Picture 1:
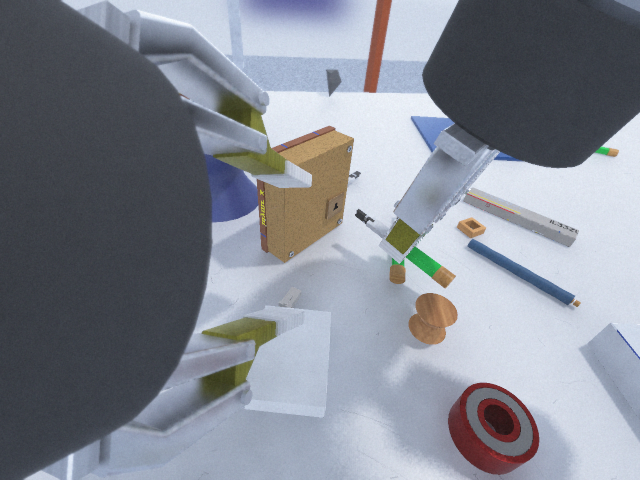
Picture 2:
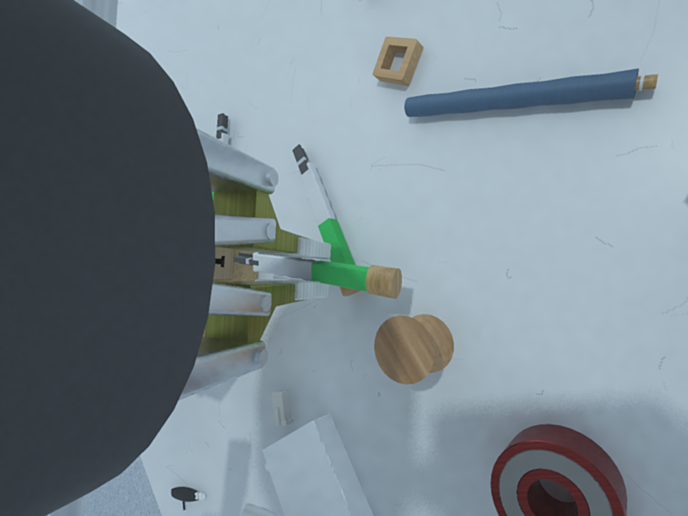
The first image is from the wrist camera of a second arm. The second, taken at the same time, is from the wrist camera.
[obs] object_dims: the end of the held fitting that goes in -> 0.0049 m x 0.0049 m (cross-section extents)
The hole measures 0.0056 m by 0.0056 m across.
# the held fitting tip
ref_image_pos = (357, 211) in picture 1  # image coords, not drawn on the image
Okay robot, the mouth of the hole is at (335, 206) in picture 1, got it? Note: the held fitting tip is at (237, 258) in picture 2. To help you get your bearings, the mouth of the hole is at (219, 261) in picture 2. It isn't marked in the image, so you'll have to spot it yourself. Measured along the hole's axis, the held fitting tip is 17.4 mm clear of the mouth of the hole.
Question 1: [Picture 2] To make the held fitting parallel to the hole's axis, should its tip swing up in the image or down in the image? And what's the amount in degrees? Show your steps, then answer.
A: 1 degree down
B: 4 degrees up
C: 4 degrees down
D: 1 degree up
Tip at (237, 258)
50 mm back along its center line: (333, 273)
If it were straight, that would be at (324, 263)
The difference has a component of 9.4 px down in the image
At about 2.71 px/mm, that's 9.4 / 2.71 = 3.5 mm
Its back end leans asin(3.5 / 50) = 4° that way, so its tip points up in the image
So: C
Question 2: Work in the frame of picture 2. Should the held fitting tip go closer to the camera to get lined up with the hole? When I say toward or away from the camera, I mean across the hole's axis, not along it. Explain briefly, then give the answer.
Picture 2: tip at (237, 258), hole at (219, 261)
Picture 1: tip at (357, 211), hole at (335, 206)
Let g be the gap along the axis, d the offset away from picture 2's camera, and s the offset downward in picture 2
s ≈ -1.9 mm
In picture 2 it looks 7.2 mm out along the axis: 0.58 g + 0.82 d + 0.01 s = 7.2
In picture 1 it looks 14.9 mm out along the axis: 0.88 g + 0.31 d - 0.36 s = 14.9
Solving: g = 17.4 mm, d = -3.5 mm
So: no
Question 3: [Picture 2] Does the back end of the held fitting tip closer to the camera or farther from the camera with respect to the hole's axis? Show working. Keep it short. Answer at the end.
If it were straight, the held fitting would be seen about 37° from end-on
It's seen about 45° from end-on
Its back end leans 45 - 37 = 8° farther from the camera, so its tip points closer to the camera
So: farther
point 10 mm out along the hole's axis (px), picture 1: (346, 212)
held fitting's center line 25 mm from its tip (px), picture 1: (385, 232)
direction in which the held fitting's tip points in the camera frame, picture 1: [-0.69, -0.59, 0.42]
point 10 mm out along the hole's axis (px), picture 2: (232, 262)
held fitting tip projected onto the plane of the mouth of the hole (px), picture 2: (213, 257)
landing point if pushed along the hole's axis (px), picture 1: (338, 201)
